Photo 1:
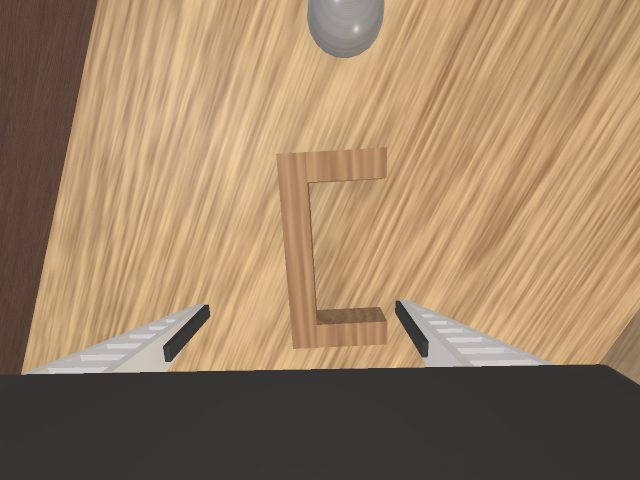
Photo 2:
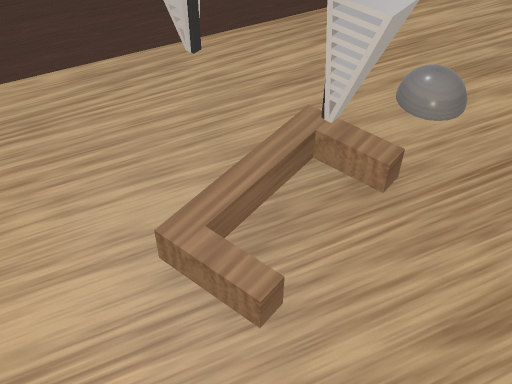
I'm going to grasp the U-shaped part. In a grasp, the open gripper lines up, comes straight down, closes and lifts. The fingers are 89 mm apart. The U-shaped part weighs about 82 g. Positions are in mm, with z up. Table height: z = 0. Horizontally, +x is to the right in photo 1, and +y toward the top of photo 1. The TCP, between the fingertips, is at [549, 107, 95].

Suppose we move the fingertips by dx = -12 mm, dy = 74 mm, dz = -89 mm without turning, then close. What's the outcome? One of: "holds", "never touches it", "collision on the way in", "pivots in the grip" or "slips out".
collision on the way in

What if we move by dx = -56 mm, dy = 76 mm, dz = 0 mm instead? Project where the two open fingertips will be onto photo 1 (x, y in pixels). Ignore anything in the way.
[61, 144] and [272, 139]

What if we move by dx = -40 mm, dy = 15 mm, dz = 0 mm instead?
[122, 281] and [310, 277]

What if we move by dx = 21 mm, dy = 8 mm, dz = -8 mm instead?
[256, 288] and [432, 284]

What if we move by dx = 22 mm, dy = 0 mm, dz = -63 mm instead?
[278, 269] and [399, 266]

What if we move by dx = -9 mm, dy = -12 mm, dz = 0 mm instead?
[194, 332] and [376, 328]

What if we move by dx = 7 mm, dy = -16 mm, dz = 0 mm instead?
[226, 339] and [407, 335]

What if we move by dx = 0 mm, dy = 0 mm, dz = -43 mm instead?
[238, 278] and [375, 276]
